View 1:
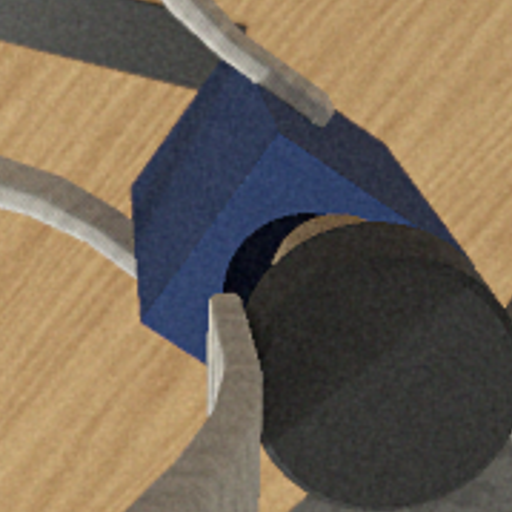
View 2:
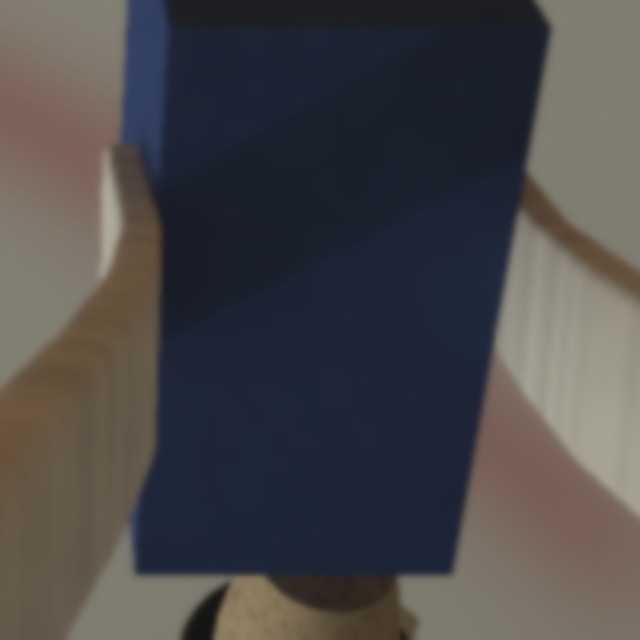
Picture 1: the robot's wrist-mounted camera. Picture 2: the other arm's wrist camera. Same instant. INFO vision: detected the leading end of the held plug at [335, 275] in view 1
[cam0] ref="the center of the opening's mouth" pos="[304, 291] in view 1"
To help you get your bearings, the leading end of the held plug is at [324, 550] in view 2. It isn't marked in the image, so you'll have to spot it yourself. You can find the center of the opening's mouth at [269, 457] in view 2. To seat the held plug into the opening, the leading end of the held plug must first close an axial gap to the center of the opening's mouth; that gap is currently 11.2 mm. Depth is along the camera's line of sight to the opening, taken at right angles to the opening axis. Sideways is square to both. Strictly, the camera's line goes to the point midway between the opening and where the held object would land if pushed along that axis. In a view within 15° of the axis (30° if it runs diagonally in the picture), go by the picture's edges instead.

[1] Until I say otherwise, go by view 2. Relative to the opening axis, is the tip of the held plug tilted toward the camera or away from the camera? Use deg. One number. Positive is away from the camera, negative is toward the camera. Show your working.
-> Tip at [324, 550]
10 mm back along its center line: [313, 613]
If it were straight, that would be at [315, 616]
The difference has a component of 2.0 px away from the camera
At about 7.56 px/mm, that's 2.0 / 7.56 = 0.3 mm
Its tail end leans asin(0.3 / 10) = 2° that way, so its tip points toward the camera
Answer: -2
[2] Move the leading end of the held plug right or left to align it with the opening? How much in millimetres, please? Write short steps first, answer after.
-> Tip at [324, 550], opening at [269, 457]
Gap along the axis ≈ 11.2 mm
Pushed straight in, it lands at [334, 471]
Its miss has a component of 65.8 px right
Scale that way ≈ 10.0 px/mm
Offset = 65.8 / 10.0 = 6.6 mm
Answer: left, 6.6 mm
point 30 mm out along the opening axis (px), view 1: [342, 389]
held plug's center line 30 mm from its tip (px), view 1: [387, 387]
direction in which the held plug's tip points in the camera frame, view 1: [-0.02, -0.25, 0.97]
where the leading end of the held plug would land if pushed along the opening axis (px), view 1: [321, 244]
